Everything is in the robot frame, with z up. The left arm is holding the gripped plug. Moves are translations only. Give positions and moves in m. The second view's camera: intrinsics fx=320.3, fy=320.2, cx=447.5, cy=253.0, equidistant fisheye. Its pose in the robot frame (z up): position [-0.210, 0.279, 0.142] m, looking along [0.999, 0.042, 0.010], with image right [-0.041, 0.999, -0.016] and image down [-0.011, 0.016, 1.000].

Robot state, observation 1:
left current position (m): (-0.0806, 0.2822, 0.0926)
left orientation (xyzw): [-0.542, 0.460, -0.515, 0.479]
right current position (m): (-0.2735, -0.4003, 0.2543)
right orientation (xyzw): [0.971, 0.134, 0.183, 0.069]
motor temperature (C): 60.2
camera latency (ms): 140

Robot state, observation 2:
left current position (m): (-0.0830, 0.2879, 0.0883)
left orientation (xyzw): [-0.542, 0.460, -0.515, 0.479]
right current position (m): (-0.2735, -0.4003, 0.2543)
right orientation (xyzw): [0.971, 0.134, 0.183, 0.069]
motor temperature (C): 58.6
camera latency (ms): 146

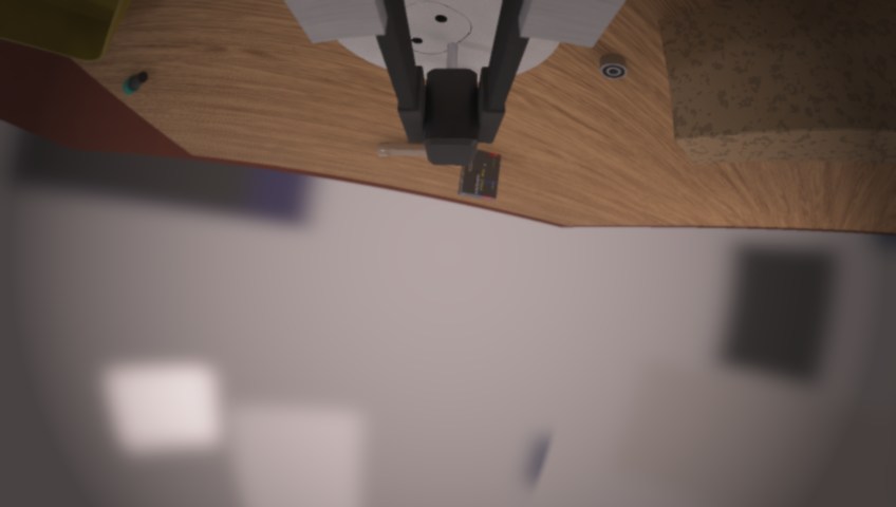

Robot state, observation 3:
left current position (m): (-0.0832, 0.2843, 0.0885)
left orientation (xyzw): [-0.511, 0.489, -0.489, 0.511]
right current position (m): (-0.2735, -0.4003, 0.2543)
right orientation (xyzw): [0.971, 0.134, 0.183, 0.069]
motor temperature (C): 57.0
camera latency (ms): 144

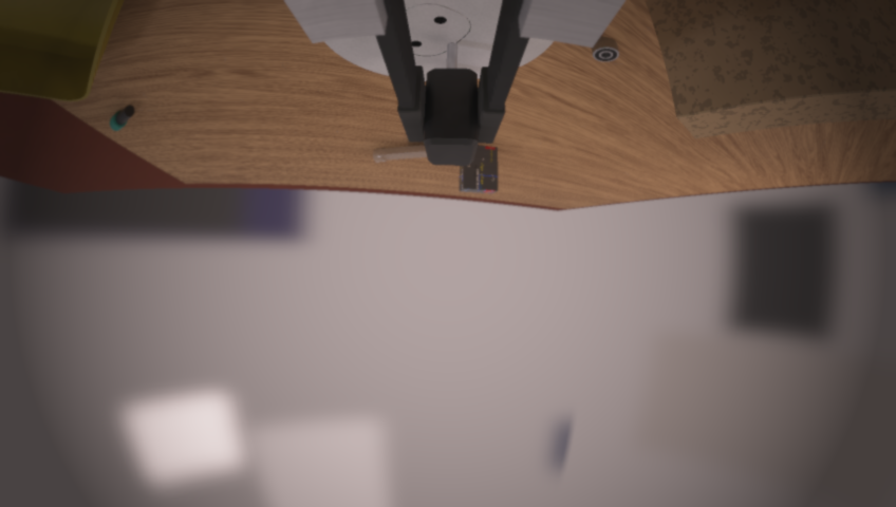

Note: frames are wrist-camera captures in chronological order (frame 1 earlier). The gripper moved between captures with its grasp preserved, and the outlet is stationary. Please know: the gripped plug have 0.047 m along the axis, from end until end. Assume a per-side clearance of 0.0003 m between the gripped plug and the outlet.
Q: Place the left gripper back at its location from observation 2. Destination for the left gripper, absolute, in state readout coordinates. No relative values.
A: (-0.0830, 0.2879, 0.0883)
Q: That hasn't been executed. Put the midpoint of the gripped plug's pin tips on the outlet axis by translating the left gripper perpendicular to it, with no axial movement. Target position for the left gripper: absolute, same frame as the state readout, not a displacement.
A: (-0.0983, 0.2738, 0.0885)
